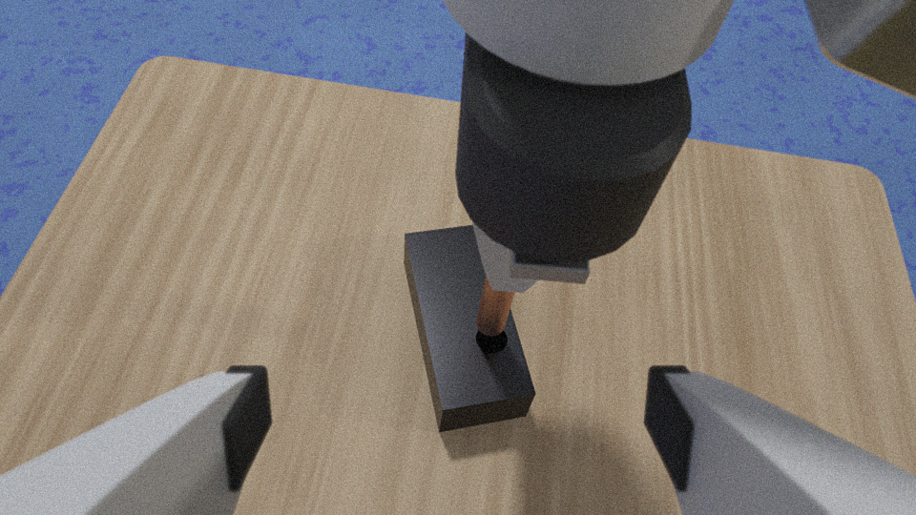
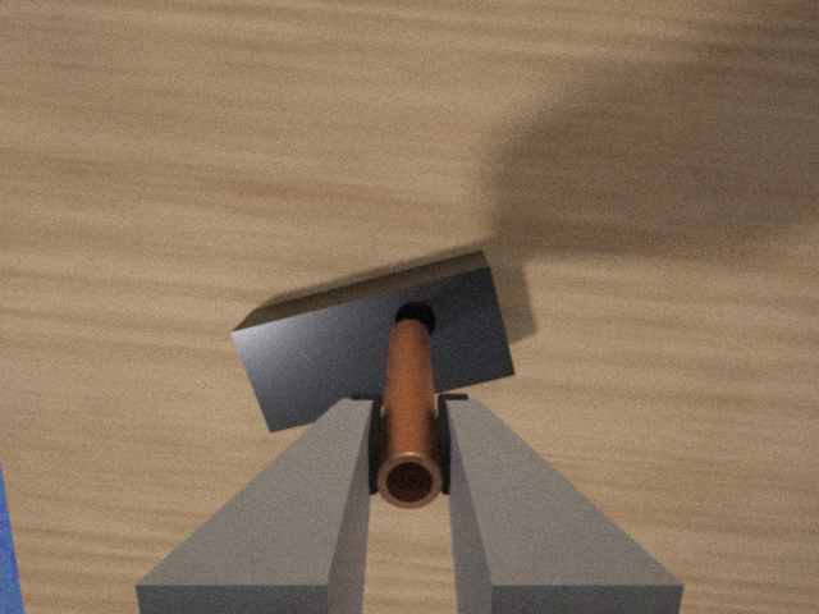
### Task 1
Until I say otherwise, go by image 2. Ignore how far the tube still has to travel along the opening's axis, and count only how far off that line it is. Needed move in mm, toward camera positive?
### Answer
2 mm
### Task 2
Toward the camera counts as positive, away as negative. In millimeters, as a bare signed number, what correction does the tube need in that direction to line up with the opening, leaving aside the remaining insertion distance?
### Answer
2
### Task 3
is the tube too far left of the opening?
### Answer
yes
